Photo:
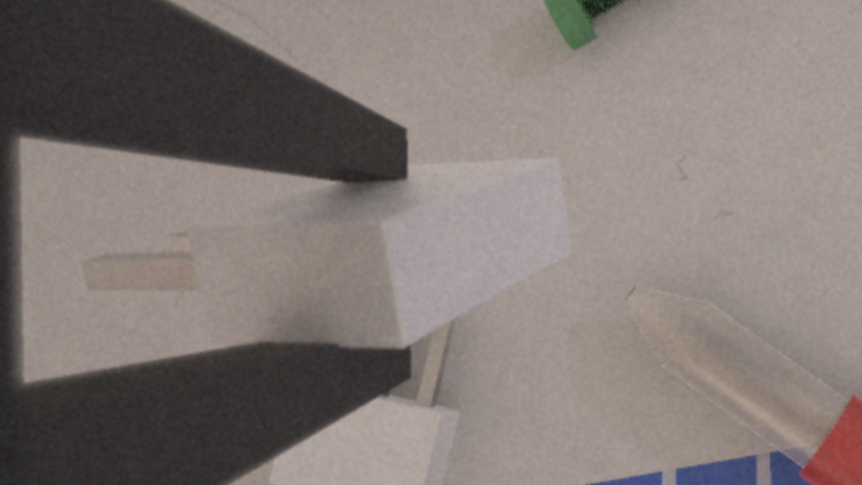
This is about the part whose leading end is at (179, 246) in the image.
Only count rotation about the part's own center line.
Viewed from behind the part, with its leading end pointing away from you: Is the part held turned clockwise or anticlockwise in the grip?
anticlockwise
